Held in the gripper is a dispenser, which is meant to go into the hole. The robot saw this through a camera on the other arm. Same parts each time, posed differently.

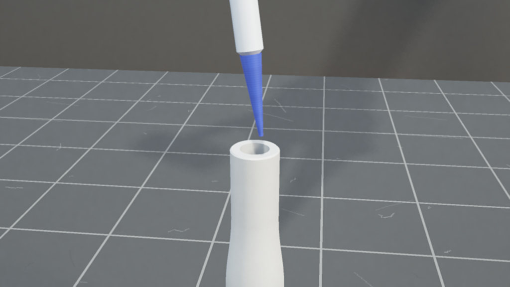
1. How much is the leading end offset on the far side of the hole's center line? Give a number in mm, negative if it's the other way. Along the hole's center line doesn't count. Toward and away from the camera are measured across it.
-9

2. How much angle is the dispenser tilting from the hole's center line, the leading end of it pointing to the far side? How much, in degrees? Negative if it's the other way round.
-7.4

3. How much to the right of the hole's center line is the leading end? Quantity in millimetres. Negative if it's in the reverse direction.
2

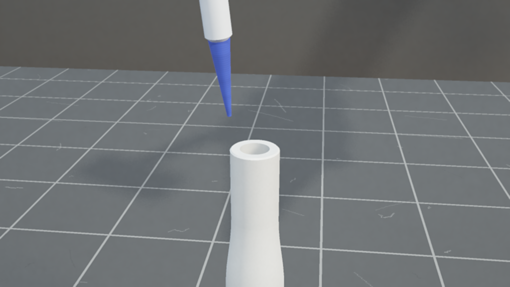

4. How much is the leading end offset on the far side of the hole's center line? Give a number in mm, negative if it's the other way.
-4

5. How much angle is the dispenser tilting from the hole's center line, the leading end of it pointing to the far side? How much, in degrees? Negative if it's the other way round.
7.3

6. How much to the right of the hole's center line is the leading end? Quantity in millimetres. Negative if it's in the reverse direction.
-7

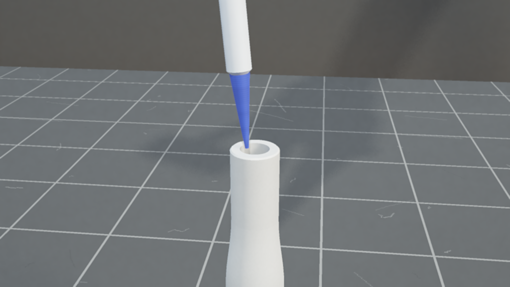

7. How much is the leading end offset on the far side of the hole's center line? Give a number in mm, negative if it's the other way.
0

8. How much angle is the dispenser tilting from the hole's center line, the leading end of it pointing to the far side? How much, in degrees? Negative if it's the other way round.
-3.0

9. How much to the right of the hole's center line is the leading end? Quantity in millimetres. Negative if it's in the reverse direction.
-2

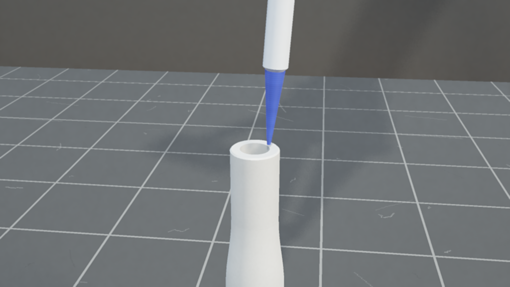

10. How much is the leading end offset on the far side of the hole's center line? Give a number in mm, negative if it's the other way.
1

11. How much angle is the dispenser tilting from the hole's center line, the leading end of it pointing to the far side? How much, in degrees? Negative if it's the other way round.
-1.6

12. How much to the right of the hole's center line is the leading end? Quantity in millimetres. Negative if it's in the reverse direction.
4

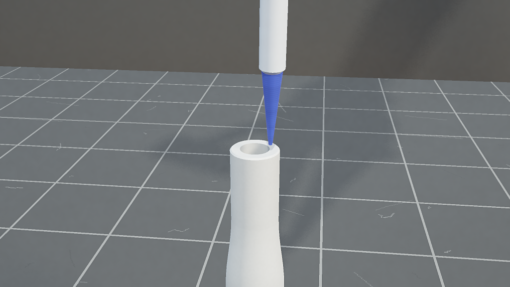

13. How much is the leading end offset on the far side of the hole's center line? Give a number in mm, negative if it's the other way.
-2

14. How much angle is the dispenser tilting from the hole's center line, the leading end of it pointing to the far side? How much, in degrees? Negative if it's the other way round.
5.7

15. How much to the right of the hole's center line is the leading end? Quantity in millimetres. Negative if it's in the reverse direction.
4

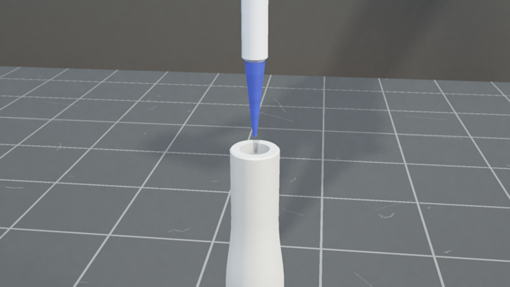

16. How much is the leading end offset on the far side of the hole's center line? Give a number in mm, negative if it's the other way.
0

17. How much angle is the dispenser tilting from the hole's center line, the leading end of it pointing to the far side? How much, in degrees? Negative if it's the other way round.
0.0

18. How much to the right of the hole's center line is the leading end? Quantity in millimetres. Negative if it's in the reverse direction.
0

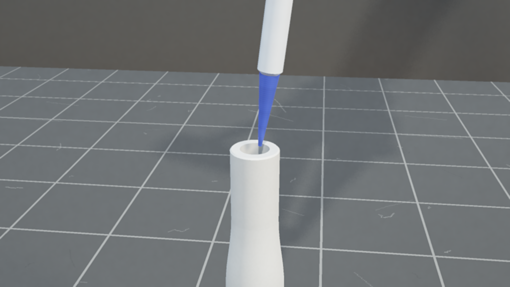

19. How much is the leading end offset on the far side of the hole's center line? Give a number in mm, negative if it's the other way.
2

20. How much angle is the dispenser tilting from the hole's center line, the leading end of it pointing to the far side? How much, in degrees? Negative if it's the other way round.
1.6

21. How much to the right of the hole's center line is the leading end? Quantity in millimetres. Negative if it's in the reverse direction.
1

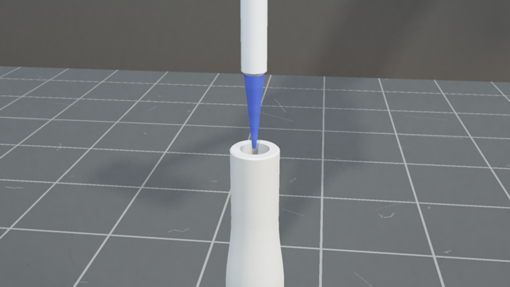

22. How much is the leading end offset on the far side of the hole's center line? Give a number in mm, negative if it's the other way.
0

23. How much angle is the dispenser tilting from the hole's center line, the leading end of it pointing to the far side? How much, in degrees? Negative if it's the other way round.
-0.1

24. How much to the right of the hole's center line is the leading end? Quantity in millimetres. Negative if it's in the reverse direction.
0
